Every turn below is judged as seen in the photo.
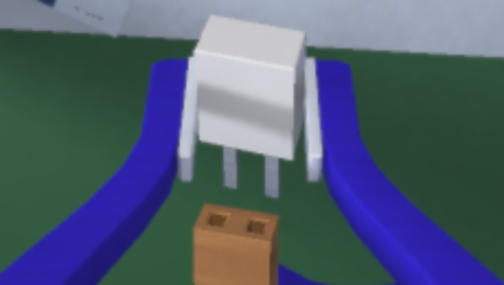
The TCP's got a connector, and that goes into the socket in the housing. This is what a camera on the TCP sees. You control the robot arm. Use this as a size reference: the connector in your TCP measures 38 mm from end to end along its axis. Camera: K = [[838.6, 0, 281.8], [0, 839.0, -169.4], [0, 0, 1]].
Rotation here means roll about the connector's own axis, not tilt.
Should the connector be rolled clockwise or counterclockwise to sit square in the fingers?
counterclockwise
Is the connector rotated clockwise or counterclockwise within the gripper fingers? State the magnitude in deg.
15° clockwise
